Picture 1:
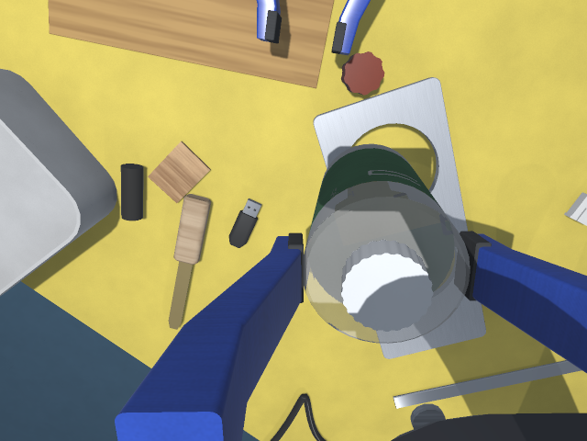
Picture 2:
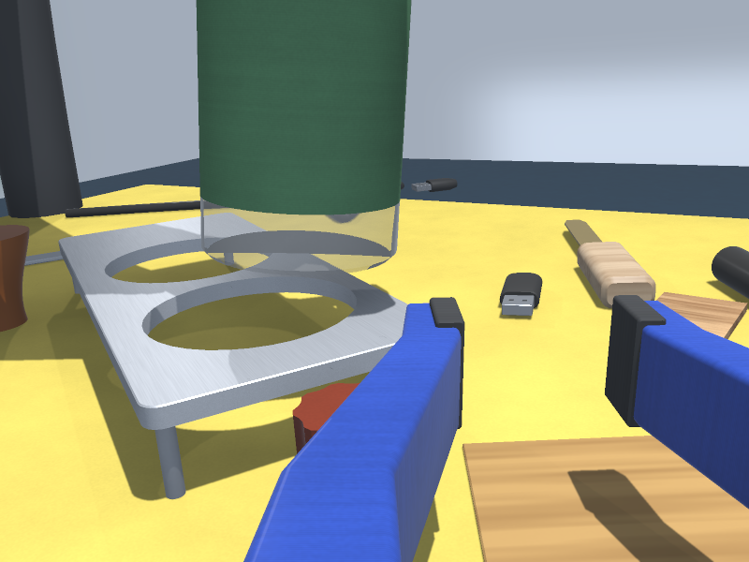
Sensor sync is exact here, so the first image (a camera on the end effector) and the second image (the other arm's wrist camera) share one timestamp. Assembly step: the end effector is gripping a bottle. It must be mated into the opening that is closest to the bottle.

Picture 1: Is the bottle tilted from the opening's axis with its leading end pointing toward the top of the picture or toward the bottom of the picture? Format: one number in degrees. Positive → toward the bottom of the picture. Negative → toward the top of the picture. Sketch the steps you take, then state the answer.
Leading end at (368, 190)
50 mm back along its center line: (372, 214)
If it were straight, that would be at (382, 214)
The difference has a component of 0.2 px toward the top of the picture
At about 1.65 px/mm, that's 0.2 / 1.65 = 0.1 mm
Its tail end leans asin(0.1 / 50) = 0° that way
Answer: 0
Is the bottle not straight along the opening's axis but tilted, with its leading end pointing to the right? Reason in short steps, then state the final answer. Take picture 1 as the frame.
Leading end at (368, 190)
50 mm back along its center line: (372, 214)
If it were straight, that would be at (382, 214)
The difference has a component of 9.6 px to the left
At about 1.75 px/mm, that's 9.6 / 1.75 = 5.5 mm
Its tail end leans asin(5.5 / 50) = 6° that way, so its leading end points to the right
Answer: yes
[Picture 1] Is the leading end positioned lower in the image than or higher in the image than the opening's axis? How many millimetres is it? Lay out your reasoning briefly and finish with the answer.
Leading end at (368, 190), opening at (390, 172)
Gap along the axis ≈ 15.4 mm
Pushed straight in, it lands at (364, 184)
Its miss has a component of 12.4 px toward the bottom of the picture
Scale that way ≈ 1.34 px/mm
Offset = 12.4 / 1.34 = 9.3 mm
Answer: 9.3 mm lower
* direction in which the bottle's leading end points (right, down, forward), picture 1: [0.13, -0.35, 0.93]
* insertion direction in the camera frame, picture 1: [0.02, -0.35, 0.94]
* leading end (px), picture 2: (300, 250)
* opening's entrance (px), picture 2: (251, 308)
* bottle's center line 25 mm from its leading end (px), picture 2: (301, 176)
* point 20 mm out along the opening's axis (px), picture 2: (244, 249)
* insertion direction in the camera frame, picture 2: [0.06, 0.95, 0.29]
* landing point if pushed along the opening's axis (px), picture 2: (304, 293)
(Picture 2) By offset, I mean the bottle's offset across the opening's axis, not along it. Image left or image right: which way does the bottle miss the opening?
Image right
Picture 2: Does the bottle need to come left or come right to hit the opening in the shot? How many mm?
Left, 18.0 mm
